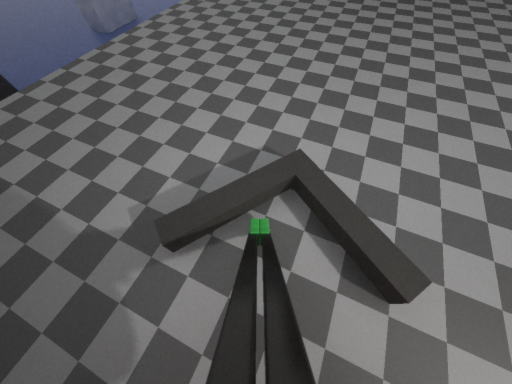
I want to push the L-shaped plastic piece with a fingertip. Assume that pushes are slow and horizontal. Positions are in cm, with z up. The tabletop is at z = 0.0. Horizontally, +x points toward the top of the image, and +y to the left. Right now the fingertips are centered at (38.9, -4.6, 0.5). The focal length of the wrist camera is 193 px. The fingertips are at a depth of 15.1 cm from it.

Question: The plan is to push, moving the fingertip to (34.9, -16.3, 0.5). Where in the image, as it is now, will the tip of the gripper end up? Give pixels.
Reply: (436, 280)

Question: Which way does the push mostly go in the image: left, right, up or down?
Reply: right

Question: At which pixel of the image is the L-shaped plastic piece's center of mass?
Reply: (286, 208)

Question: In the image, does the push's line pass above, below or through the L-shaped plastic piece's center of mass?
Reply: Below it

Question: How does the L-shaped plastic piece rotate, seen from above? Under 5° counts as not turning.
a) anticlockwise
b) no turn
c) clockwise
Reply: a
